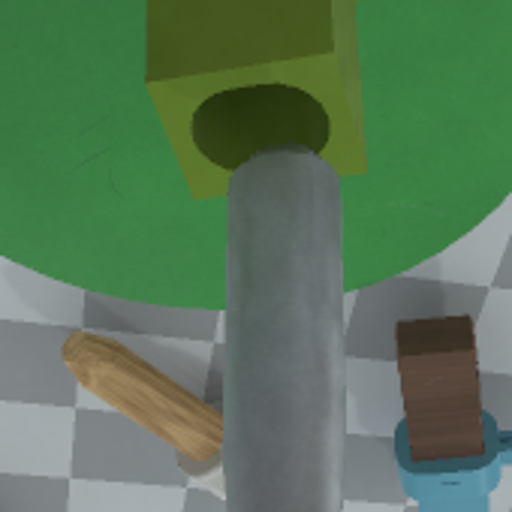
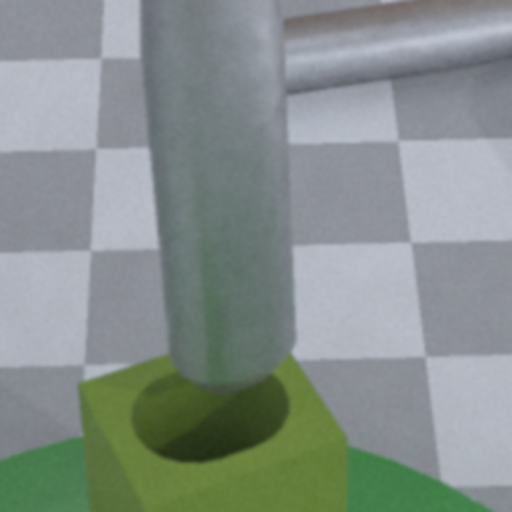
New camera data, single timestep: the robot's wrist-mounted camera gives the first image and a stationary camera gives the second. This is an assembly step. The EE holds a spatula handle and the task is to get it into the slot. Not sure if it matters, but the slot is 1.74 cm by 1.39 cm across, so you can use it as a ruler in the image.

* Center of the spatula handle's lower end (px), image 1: [284, 163]
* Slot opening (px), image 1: [261, 129]
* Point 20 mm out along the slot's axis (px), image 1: [264, 247]
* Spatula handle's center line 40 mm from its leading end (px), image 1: [284, 421]
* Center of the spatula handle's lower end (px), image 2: [234, 368]
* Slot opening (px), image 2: [210, 409]
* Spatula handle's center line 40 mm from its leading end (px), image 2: [214, 72]
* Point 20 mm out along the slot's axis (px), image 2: [205, 273]
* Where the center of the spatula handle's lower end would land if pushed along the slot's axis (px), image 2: [235, 406]
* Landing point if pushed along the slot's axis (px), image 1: [283, 130]
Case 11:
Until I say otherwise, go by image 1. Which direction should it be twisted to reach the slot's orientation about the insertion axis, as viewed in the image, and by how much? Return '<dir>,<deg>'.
clockwise,3
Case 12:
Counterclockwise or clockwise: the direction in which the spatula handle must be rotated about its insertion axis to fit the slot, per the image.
clockwise
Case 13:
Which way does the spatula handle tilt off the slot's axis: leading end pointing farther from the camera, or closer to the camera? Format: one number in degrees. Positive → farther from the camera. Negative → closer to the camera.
0
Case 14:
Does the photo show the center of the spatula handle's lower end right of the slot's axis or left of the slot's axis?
Right
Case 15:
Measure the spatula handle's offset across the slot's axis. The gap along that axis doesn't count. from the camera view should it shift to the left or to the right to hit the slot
to the left
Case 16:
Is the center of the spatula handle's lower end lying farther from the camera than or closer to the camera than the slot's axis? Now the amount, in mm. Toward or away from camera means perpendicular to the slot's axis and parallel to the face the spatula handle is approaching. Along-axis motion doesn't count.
Farther, 0.1 mm
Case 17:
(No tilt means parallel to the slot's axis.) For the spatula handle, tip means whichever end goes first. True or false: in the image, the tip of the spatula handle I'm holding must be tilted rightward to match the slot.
False
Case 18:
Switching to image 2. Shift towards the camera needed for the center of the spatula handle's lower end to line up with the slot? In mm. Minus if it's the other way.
0.3
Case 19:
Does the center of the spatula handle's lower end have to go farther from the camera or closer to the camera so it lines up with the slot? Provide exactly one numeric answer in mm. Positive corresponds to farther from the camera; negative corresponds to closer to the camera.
-0.3
